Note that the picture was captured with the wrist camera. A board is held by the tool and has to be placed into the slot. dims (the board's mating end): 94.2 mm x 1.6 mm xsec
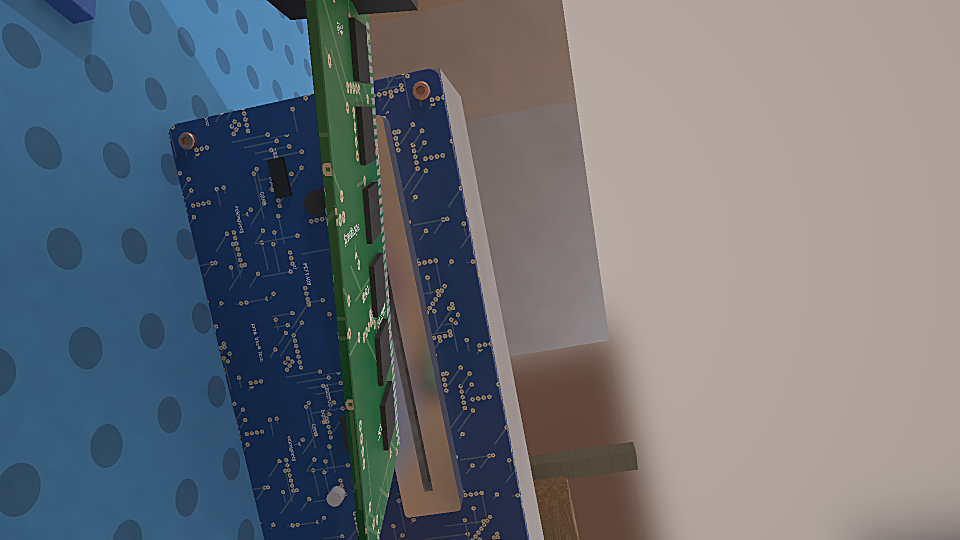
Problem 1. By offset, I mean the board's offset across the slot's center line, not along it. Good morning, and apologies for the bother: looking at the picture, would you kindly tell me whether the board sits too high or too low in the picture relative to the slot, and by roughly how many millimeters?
Too high, by 22.1 mm
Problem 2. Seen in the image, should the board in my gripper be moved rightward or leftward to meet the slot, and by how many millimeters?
Leftward, 4.4 mm
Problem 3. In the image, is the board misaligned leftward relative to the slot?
No
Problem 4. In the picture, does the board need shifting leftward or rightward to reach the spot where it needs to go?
It needs shifting leftward.
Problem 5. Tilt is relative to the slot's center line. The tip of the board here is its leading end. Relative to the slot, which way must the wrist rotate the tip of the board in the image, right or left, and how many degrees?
Right, 6 degrees
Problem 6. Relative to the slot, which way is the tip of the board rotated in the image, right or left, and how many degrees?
Left, 6 degrees
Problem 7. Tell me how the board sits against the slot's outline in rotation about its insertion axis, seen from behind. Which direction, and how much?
Clockwise, 9 degrees
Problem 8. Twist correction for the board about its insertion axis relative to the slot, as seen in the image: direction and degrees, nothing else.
counterclockwise 9°
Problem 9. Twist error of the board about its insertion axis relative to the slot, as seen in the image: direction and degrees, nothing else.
clockwise 9°
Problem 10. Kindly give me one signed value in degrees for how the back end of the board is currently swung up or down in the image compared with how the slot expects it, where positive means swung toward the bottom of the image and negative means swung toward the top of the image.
+9°
